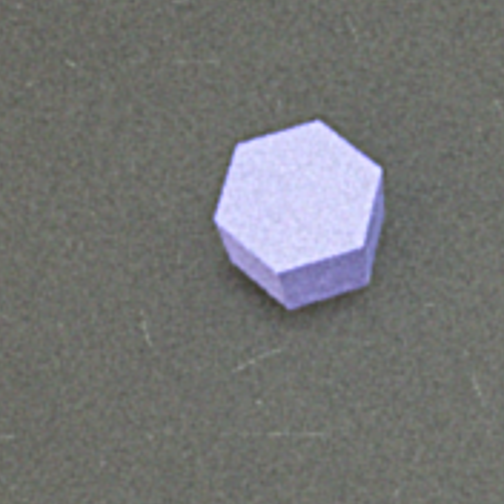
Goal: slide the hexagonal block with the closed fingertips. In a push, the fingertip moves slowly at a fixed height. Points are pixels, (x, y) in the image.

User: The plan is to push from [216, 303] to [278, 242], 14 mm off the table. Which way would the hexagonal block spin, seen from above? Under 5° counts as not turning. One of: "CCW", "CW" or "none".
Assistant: none
